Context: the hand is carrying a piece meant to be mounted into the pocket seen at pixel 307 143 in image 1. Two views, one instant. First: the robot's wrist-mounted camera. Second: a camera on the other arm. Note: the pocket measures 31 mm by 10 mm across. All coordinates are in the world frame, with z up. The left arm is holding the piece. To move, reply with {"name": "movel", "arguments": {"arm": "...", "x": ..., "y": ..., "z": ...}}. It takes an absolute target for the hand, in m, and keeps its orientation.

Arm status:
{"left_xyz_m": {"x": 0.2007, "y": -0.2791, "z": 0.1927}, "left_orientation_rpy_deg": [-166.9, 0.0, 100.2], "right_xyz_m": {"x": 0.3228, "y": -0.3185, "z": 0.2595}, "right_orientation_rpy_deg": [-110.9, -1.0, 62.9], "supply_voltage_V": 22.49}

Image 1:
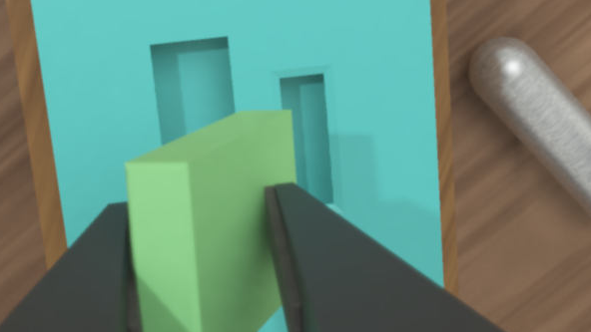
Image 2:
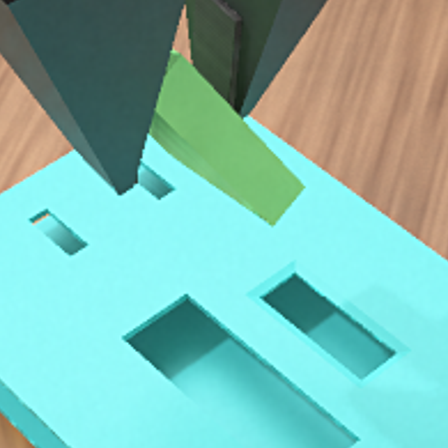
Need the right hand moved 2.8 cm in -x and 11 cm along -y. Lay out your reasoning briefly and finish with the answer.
Now at {"x": 0.3228, "y": -0.3185, "z": 0.2595}
Move by {"x": -0.0280, "y": -0.1100, "z": 0.0000}
x: 0.3228 - 0.0280 = 0.2948
y: -0.3185 - 0.1100 = -0.4285
z: 0.2595 + 0.0000 = 0.2595
Answer: {"name": "movel", "arguments": {"arm": "right", "x": 0.2948, "y": -0.4285, "z": 0.2595}}
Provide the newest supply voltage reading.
22.49 V
